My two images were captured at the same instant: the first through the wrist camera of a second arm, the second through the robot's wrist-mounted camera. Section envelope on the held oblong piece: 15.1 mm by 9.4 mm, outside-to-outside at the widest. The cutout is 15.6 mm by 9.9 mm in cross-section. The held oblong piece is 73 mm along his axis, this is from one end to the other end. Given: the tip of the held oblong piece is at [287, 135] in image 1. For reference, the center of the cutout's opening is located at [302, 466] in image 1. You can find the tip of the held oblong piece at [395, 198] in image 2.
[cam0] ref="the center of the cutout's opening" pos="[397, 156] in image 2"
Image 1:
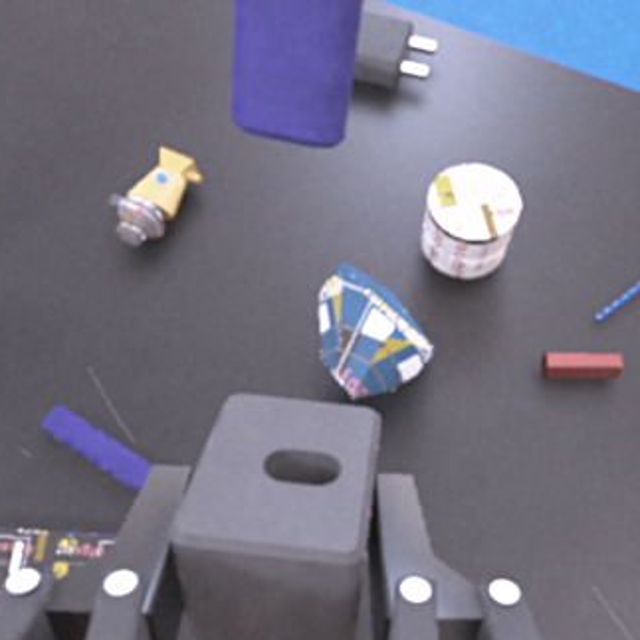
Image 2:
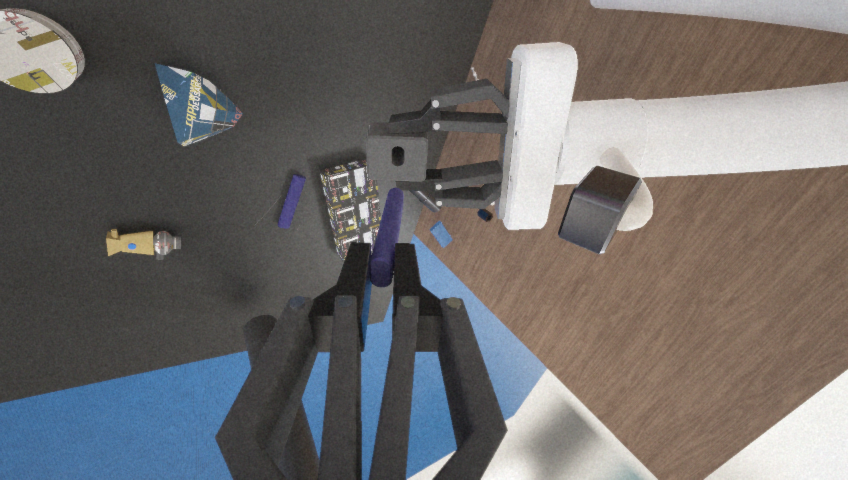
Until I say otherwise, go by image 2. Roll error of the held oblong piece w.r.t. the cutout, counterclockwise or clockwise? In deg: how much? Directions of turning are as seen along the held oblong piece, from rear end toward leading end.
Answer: 0.0°
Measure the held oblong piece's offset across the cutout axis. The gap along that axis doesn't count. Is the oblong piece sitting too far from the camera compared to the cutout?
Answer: Yes
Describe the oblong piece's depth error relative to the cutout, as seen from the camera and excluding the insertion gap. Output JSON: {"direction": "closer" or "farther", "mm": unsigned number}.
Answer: {"direction": "farther", "mm": 2}
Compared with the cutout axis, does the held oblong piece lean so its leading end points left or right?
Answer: Right
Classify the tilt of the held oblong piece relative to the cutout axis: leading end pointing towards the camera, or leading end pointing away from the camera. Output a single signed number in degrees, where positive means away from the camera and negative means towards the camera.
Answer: 5.1
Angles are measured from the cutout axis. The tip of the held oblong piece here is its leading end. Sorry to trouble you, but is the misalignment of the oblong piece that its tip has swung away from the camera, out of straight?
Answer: Yes
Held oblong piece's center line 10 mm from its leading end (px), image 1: [295, 46]
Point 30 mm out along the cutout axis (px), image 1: [303, 333]
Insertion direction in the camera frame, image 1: [-0.08, 0.73, 0.68]
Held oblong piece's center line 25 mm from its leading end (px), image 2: [391, 218]
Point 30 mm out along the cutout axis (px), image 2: [397, 174]
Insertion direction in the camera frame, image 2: [-0.05, -0.60, 0.80]
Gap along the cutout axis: 6.0 cm
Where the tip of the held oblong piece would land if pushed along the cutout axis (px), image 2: [397, 159]
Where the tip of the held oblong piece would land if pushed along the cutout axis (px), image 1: [291, 465]
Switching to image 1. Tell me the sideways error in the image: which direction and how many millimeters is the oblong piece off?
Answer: Left, 2 mm
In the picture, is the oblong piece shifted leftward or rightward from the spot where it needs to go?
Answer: It's shifted leftward.
